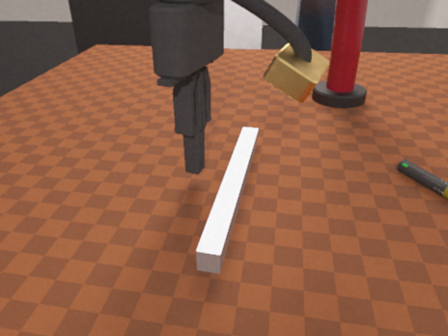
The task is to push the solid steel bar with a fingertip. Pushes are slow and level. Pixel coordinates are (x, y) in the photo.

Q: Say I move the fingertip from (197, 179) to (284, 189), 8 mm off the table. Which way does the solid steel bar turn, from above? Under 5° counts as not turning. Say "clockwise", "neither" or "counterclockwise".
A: clockwise
